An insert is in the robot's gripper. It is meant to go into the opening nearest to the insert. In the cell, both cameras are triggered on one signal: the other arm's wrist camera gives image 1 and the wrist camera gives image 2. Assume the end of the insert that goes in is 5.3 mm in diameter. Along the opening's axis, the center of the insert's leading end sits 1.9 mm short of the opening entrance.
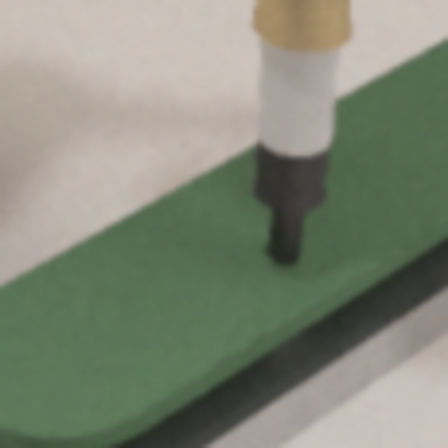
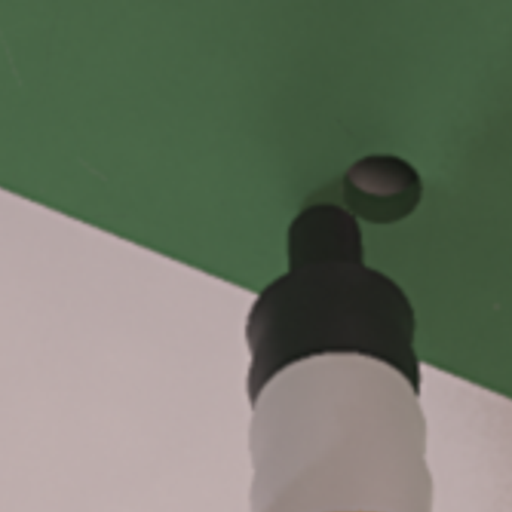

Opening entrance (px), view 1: x=281, y=250
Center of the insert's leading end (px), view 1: x=284, y=258
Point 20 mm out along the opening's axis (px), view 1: x=280, y=137
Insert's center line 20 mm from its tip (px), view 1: x=293, y=138
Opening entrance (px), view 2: x=381, y=189
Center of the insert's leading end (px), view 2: x=323, y=228
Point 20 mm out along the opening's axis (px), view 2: x=370, y=362
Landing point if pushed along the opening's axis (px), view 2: x=324, y=213
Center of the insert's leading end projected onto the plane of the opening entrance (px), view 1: x=284, y=268

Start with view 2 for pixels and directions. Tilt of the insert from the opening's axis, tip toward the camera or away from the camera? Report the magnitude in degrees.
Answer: Toward, 2 degrees

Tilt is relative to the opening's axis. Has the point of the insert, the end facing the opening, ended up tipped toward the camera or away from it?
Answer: Toward the camera

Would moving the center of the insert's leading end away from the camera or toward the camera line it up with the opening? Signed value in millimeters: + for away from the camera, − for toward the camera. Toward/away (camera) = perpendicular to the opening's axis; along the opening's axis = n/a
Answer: -2

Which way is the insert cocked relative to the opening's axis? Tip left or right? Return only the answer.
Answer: Left

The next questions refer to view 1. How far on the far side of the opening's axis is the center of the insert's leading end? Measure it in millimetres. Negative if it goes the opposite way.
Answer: -5

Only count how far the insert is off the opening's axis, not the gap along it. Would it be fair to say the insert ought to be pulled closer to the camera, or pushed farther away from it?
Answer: pushed
